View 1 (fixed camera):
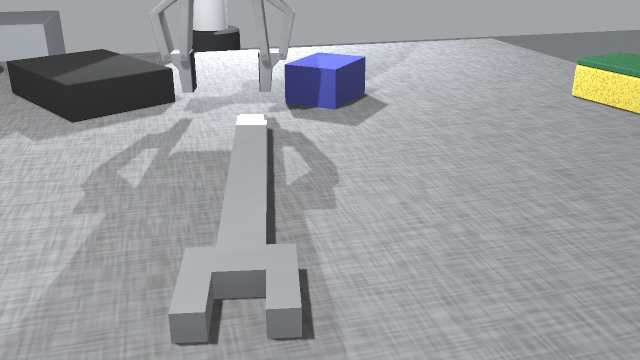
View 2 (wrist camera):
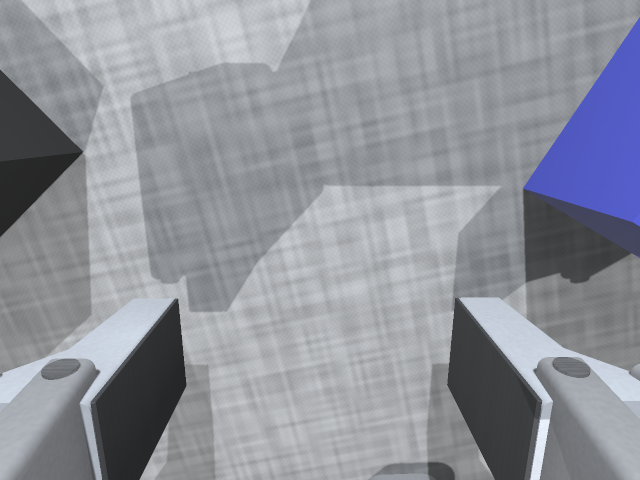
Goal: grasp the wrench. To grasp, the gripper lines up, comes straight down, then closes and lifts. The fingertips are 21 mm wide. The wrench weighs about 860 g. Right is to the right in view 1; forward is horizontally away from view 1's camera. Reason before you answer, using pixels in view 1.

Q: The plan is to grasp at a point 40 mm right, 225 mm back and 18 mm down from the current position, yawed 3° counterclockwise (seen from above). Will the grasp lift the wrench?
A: Open fingertips: (191, 212) and (293, 208)
Their height above the table: 4 mm
Way in: clear.
The fingers overlap it by 10 mm from their tips.
Width at the pads: 24 mm
Once gripped, the pads press on it head-on.
Weight: about 860 g
Center of mass: (246, 196), 13 mm horizontally from the middle of where it's gripped
The pads can hold that.
Answer: Yes
